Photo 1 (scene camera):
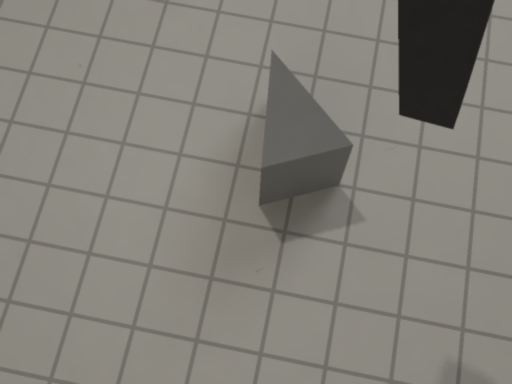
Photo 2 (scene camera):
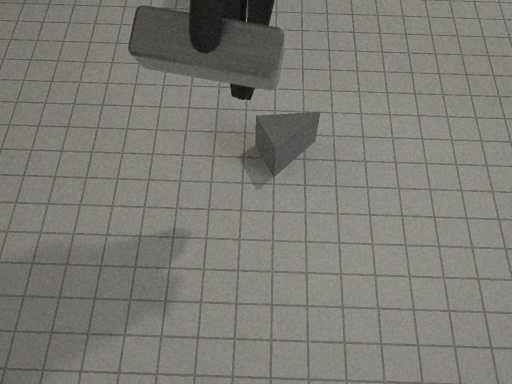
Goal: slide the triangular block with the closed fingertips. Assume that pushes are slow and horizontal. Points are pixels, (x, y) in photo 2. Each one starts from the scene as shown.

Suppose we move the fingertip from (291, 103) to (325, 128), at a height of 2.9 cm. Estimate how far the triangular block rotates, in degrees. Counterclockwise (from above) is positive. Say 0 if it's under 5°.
-19

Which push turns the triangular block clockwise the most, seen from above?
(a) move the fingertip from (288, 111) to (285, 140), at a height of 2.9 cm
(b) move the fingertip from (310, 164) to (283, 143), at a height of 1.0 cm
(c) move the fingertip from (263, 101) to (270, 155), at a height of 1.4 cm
(a)

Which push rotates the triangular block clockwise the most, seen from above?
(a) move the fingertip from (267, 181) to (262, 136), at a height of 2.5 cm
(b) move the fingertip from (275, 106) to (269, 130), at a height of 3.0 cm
(a)
